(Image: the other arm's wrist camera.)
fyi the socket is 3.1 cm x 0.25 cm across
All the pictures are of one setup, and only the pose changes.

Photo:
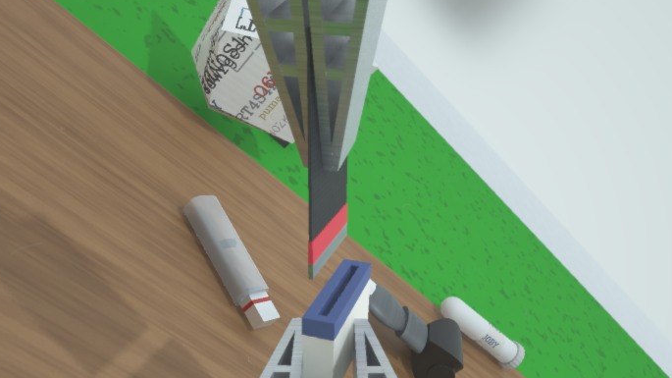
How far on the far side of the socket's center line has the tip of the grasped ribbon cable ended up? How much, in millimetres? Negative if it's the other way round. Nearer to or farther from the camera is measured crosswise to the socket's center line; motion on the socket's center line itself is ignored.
-0.4

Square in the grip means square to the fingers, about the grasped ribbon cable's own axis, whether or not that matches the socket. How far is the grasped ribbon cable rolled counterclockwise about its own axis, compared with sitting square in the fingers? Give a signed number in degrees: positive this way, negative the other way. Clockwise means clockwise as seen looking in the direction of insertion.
0

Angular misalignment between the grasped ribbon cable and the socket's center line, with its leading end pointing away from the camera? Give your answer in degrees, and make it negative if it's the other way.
0

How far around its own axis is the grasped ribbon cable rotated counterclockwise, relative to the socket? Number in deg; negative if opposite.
0

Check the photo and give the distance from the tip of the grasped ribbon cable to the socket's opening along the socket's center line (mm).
9.9 mm

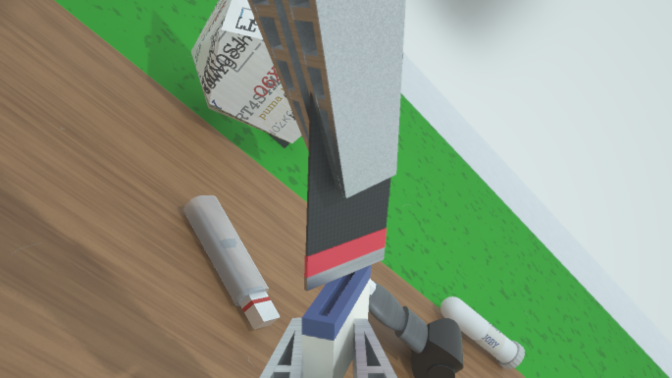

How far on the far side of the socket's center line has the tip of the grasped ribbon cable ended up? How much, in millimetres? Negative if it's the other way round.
2.6

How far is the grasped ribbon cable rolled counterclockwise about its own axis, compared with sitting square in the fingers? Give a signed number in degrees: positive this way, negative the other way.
11

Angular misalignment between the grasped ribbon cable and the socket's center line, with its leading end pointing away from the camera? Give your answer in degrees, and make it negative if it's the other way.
2

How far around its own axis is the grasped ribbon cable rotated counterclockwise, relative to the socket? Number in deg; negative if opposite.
-29

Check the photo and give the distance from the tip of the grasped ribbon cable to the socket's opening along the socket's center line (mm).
3.1 mm

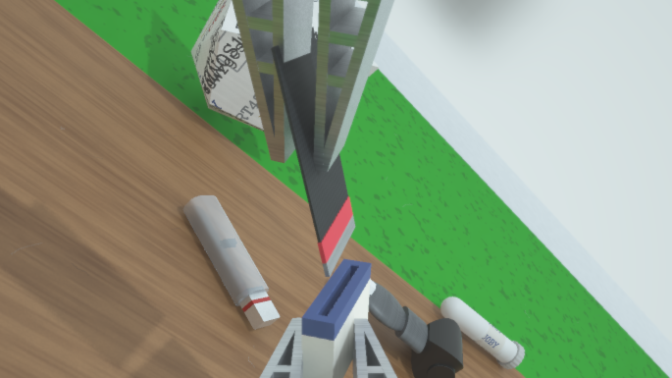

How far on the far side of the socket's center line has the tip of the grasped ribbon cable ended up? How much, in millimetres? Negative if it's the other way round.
7.5

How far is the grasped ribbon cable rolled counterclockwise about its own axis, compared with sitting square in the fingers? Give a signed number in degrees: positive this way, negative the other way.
1

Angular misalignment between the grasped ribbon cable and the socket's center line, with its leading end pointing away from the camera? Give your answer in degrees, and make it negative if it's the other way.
2

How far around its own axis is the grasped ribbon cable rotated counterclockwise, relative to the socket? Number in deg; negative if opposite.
2

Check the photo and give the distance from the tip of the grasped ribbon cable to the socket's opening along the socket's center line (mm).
8.1 mm

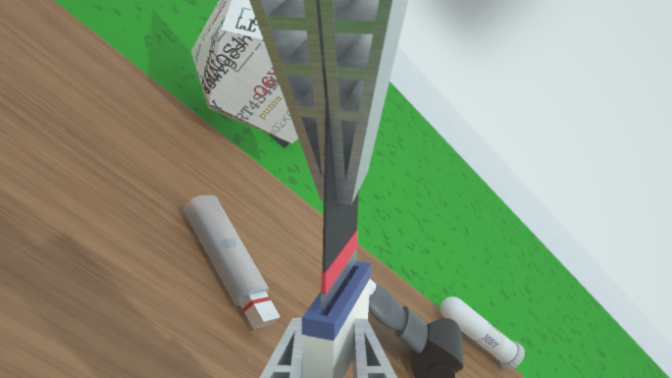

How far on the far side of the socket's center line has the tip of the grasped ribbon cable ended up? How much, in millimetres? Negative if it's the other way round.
0.0

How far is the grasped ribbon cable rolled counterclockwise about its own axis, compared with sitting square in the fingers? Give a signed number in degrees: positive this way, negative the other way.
0

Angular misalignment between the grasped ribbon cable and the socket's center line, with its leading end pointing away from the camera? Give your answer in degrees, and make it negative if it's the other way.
0

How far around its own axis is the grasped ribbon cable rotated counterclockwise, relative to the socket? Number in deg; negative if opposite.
0

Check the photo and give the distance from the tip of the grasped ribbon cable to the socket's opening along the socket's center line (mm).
1.7 mm

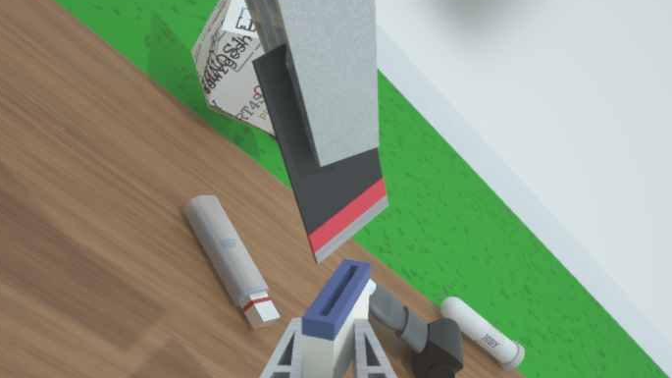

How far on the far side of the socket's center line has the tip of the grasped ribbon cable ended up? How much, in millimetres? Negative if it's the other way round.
11.0

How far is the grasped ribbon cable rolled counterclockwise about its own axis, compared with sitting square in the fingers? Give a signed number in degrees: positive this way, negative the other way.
22

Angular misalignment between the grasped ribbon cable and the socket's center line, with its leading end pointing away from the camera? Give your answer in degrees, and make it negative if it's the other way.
16

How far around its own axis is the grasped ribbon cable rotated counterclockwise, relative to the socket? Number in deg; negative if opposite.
-29

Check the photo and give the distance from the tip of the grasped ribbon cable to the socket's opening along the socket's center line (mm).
11.9 mm

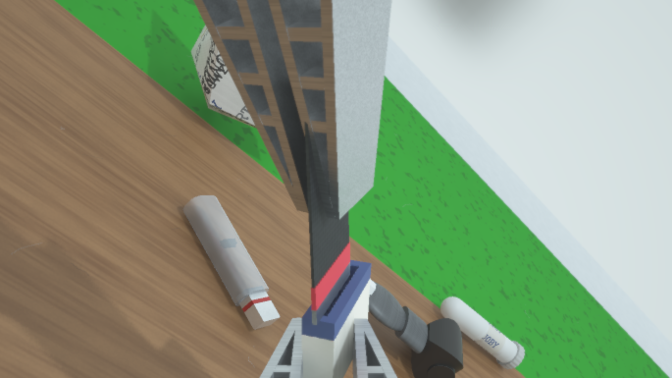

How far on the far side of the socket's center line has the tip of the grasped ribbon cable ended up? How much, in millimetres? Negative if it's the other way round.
-5.9

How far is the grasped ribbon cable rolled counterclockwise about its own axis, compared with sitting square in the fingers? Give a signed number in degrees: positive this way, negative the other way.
18

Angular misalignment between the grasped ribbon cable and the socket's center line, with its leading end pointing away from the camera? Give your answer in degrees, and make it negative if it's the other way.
-1

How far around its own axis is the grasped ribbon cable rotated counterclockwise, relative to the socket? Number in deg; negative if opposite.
0

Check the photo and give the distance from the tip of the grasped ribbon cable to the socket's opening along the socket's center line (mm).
0.2 mm

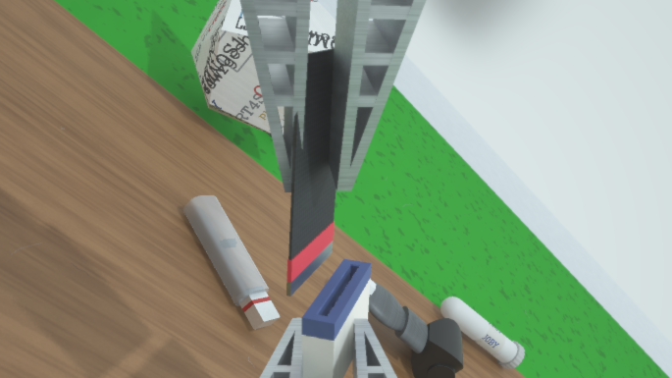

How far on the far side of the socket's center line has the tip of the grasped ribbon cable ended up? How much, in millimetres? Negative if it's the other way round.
0.6

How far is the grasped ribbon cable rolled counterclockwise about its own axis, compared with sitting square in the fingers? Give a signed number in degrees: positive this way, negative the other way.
-31

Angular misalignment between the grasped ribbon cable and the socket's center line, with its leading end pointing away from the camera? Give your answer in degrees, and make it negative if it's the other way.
0

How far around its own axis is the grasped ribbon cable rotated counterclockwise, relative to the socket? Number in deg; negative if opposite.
-3

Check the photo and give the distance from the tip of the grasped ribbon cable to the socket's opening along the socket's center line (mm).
4.2 mm

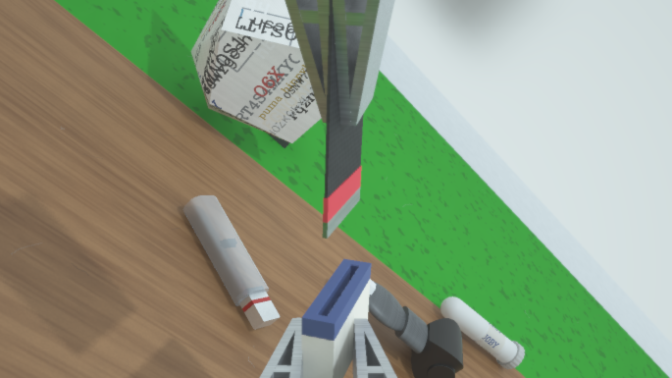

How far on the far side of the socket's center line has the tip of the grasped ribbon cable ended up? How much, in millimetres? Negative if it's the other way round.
0.0

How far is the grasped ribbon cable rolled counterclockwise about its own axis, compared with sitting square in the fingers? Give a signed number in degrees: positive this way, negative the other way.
0

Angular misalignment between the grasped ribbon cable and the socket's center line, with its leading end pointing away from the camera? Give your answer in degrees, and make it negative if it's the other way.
0

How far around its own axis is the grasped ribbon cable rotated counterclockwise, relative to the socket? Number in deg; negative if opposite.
0

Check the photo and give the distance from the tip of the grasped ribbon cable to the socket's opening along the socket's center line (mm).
20.7 mm
